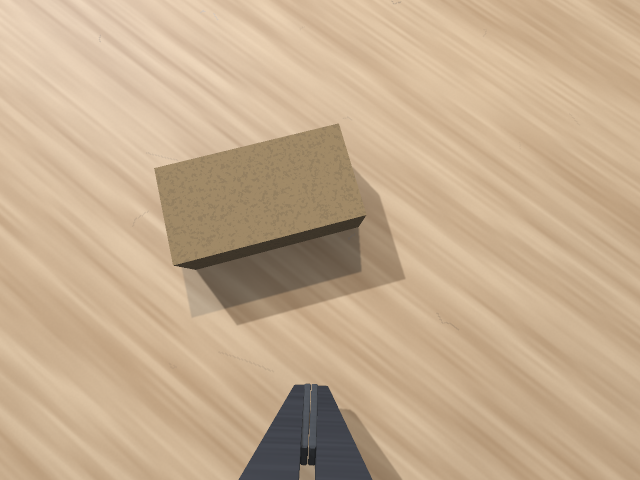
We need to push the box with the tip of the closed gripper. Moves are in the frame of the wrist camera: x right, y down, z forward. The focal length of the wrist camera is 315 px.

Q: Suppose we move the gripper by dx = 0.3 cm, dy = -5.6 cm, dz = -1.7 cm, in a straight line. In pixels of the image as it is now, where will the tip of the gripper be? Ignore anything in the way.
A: [320, 241]

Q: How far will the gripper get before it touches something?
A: All the way
